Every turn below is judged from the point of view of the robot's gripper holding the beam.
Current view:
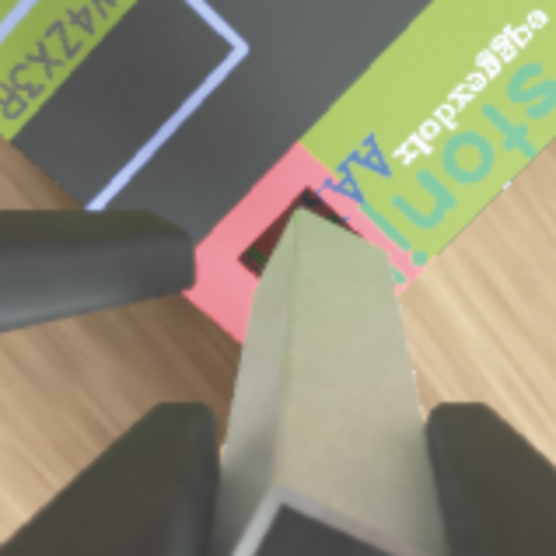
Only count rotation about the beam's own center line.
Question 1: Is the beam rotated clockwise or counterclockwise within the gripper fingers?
clockwise

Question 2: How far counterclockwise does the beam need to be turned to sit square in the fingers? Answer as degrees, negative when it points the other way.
27
